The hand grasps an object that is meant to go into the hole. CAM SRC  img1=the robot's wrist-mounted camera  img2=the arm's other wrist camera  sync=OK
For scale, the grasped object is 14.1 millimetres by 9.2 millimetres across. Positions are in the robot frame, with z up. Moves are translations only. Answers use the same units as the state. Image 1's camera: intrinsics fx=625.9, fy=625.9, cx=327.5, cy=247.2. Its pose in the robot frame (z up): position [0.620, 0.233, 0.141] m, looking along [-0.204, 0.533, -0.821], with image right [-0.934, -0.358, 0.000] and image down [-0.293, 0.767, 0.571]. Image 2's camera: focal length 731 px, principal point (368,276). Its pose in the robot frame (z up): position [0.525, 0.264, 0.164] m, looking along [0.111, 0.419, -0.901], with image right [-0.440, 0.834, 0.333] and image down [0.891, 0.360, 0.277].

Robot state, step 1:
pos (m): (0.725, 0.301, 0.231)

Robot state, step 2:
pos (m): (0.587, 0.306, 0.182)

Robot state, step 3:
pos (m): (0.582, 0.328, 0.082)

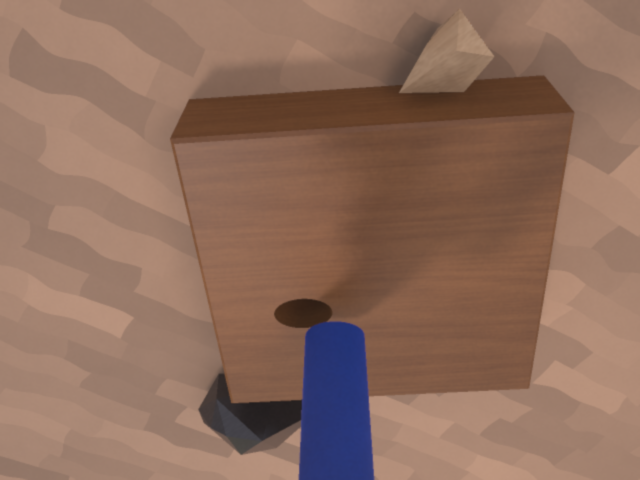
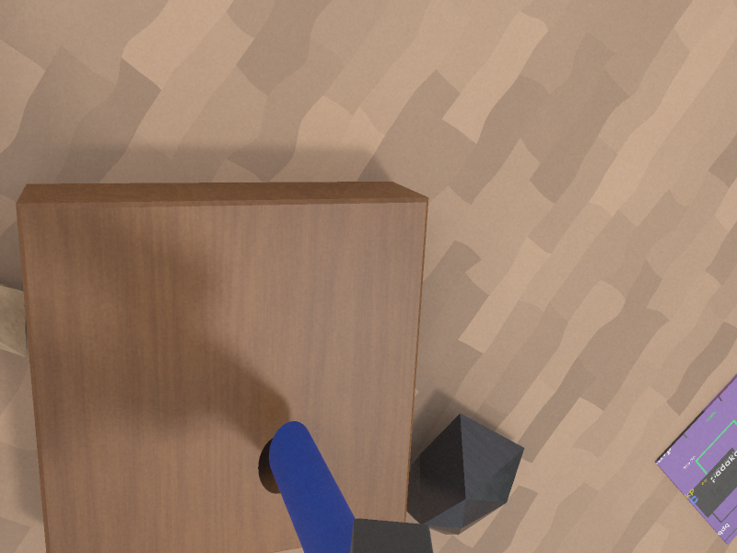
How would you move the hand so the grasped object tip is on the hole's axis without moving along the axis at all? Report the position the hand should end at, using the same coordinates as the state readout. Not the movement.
(0.589, 0.331, 0.082)
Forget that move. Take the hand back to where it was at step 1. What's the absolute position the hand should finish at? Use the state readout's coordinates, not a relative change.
(0.725, 0.301, 0.231)
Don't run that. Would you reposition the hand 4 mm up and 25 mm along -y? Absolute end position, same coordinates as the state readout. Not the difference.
(0.582, 0.303, 0.086)
